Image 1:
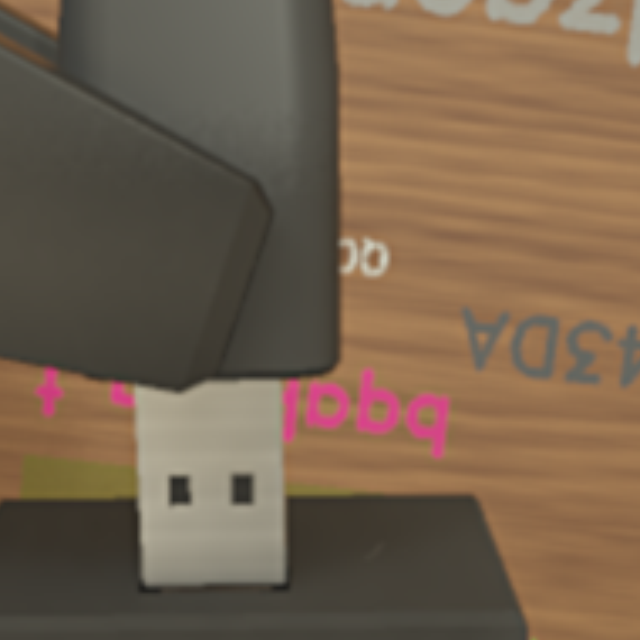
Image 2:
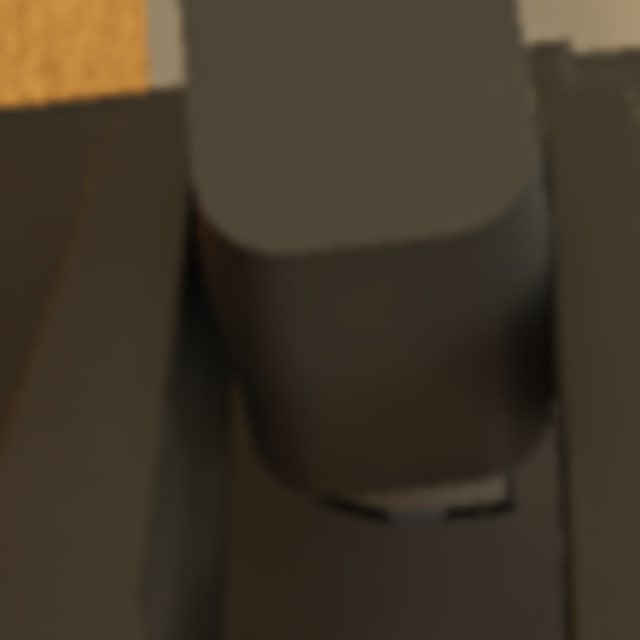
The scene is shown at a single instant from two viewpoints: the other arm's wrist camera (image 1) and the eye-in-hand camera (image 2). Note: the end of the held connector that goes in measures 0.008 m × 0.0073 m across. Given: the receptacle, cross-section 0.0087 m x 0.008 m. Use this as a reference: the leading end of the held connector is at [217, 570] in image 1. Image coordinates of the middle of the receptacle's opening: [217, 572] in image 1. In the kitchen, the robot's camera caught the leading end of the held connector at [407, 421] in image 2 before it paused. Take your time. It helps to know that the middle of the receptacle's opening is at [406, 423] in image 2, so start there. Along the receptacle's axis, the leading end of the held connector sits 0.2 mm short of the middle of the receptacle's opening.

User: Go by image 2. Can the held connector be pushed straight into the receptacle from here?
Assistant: Yes. It's lined up and straight, so guide it straight in.
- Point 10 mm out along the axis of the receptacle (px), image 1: [211, 404]
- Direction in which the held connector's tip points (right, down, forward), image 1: [0.02, 0.94, 0.33]
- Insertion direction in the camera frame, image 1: [0.02, 0.95, 0.32]
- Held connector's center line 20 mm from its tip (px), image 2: [378, 222]
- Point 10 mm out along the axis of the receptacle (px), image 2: [391, 332]
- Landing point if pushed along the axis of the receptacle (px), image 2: [408, 422]
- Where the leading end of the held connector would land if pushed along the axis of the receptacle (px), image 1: [217, 572]
